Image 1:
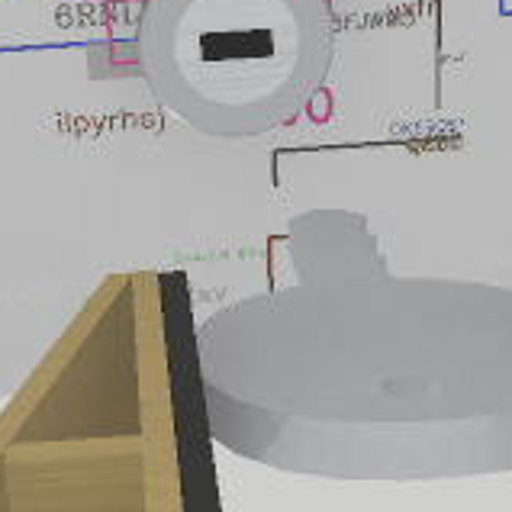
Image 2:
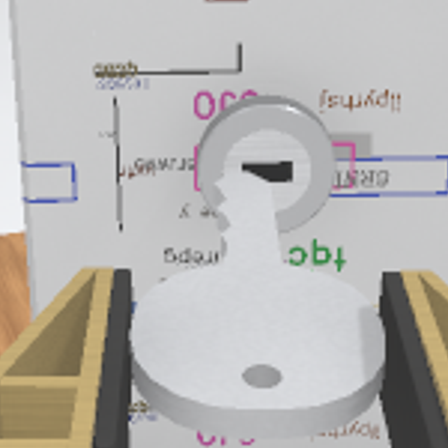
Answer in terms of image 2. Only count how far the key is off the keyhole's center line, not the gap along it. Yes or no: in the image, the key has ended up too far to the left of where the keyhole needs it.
Yes
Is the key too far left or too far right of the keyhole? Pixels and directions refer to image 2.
left
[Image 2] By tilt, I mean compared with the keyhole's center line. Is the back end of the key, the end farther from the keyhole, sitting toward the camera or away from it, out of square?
Away from it
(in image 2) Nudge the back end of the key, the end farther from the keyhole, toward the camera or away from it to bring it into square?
Toward the camera
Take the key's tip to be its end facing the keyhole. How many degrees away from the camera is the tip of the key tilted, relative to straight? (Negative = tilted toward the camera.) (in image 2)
-7.8°
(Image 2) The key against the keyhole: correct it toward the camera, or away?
away
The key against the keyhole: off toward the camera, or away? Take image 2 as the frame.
toward the camera
